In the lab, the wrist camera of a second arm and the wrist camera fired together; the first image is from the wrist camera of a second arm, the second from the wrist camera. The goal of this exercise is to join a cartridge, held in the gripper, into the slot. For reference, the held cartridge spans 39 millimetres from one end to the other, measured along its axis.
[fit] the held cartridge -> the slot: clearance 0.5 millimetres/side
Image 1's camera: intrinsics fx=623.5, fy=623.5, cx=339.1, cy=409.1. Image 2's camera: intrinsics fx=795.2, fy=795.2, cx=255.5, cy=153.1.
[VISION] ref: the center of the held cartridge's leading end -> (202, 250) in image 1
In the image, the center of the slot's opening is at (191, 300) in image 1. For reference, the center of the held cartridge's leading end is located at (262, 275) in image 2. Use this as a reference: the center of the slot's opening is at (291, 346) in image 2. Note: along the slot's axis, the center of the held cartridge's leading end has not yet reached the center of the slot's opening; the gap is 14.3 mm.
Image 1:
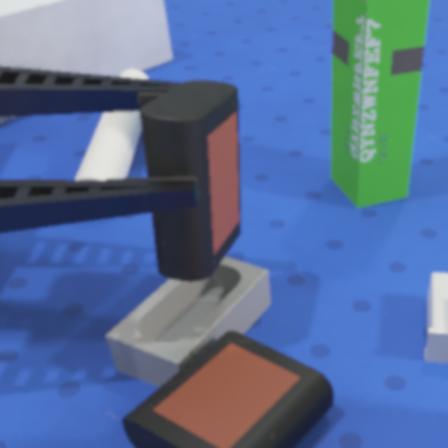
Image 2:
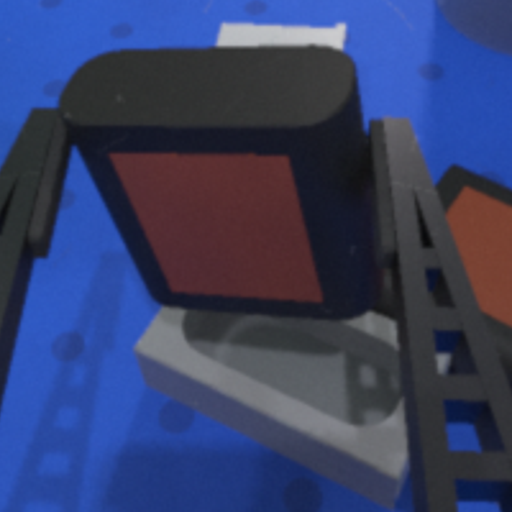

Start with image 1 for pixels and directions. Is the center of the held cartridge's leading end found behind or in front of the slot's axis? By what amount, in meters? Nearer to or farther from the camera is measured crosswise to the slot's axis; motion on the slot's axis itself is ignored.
0.0029 m behind
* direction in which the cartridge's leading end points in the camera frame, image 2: [0.20, 0.70, 0.68]

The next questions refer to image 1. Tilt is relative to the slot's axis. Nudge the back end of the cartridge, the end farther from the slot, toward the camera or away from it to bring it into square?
Toward the camera

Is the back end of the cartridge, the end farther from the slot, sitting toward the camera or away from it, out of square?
Away from it

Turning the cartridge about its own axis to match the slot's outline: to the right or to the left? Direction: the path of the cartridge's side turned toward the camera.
left
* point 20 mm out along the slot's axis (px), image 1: (180, 240)

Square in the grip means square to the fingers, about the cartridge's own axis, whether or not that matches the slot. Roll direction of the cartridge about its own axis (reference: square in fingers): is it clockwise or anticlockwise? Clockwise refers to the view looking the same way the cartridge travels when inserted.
clockwise
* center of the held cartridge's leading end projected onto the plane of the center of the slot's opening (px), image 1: (208, 291)

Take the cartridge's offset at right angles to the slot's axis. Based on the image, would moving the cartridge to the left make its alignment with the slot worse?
No
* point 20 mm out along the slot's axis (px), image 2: (288, 279)
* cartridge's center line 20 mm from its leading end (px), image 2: (235, 189)
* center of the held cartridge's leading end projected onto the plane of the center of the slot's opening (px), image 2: (267, 322)

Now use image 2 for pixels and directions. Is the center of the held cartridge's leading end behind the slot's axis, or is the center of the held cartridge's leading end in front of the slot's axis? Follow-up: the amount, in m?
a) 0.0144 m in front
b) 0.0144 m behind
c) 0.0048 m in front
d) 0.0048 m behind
d

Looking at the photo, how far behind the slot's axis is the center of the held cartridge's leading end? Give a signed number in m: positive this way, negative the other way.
0.0048

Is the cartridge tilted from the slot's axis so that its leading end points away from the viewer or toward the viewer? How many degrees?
4.0 degrees toward

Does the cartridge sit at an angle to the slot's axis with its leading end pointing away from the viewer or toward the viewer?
toward
